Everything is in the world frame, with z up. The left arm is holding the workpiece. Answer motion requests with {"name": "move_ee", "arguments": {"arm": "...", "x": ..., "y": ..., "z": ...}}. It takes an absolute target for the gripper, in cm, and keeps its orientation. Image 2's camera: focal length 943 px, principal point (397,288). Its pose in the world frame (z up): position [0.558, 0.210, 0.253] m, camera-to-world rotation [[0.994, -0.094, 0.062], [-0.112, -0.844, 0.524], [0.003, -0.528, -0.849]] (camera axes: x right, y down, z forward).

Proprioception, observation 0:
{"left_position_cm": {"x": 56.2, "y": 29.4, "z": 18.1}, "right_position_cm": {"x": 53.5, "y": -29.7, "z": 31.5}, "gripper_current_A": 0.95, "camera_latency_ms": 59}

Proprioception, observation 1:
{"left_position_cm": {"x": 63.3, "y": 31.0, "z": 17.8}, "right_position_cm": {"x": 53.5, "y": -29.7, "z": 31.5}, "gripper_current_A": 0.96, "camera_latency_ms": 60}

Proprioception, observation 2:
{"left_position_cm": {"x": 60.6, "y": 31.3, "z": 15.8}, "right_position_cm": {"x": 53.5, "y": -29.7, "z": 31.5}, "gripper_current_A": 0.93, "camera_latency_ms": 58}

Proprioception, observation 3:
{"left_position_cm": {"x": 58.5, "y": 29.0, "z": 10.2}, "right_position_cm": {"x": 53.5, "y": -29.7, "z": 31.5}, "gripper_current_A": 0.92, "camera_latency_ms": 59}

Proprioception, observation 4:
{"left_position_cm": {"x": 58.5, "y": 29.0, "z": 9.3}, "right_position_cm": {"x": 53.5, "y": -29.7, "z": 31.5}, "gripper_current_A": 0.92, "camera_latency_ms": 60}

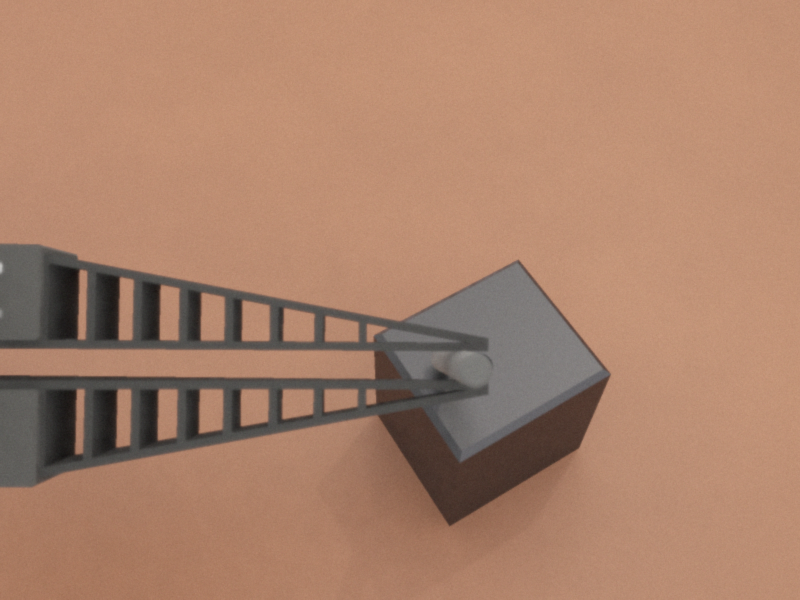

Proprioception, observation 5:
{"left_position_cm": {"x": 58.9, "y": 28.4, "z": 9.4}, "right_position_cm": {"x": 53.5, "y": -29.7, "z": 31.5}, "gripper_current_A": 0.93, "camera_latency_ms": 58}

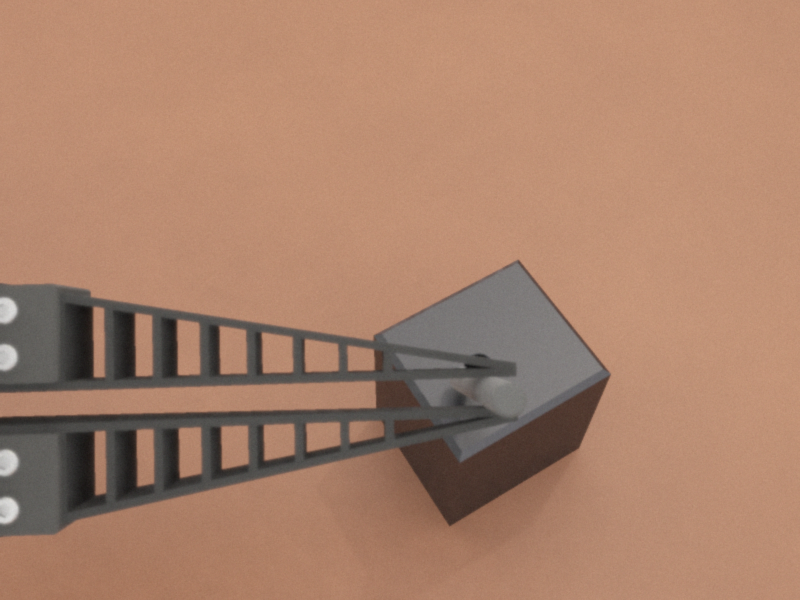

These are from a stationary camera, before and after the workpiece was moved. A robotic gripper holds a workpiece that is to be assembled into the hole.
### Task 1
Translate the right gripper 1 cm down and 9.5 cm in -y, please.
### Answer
{"name": "move_ee", "arguments": {"arm": "right", "x": 53.5, "y": -39.2, "z": 30.5}}
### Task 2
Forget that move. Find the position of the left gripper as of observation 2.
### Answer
{"x": 60.6, "y": 31.3, "z": 15.8}
